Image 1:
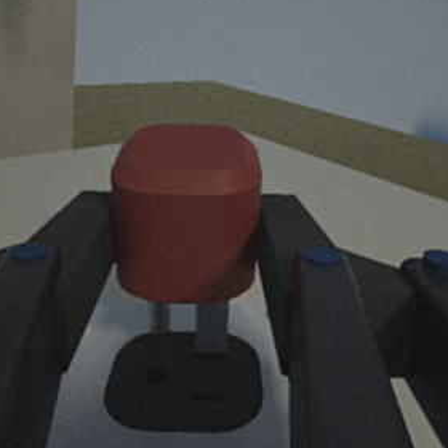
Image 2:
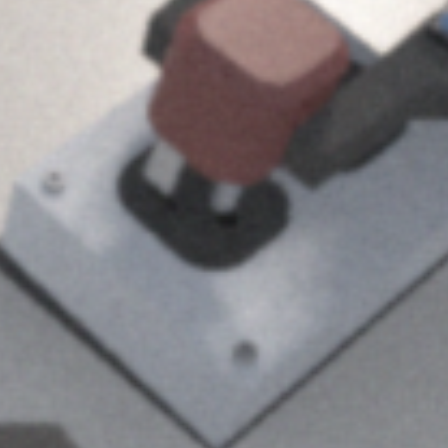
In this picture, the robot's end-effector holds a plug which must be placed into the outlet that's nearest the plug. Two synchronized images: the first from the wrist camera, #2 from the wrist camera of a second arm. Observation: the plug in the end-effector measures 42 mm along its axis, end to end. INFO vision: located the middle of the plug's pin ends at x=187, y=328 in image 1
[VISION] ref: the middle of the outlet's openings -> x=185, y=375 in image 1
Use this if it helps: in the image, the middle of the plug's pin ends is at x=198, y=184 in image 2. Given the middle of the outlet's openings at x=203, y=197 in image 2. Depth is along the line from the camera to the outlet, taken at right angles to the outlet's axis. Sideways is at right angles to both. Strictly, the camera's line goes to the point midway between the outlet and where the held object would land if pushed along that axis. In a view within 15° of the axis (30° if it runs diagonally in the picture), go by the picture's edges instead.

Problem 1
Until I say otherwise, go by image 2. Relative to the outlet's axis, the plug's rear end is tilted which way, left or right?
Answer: right
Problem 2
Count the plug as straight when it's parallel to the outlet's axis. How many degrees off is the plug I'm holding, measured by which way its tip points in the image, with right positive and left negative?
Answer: -2°
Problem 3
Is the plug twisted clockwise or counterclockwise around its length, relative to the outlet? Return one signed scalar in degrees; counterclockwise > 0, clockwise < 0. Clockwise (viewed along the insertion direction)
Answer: +1
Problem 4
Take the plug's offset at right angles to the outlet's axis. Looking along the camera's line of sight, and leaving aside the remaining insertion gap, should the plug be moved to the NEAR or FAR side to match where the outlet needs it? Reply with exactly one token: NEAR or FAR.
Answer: FAR
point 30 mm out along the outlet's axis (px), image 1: x=186, y=245
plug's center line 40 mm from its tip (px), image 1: x=188, y=155
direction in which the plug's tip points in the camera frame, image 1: [-0.03, 0.92, 0.38]
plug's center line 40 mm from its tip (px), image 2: x=265, y=39
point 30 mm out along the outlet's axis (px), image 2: x=240, y=104
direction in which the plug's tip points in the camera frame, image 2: [-0.12, 0.59, 0.80]
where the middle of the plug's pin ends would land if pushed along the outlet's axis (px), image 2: x=189, y=208
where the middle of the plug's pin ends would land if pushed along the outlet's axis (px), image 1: x=186, y=361
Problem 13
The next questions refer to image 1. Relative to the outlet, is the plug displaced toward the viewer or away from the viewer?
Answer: Away from the viewer
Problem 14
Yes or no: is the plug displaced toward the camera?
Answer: No
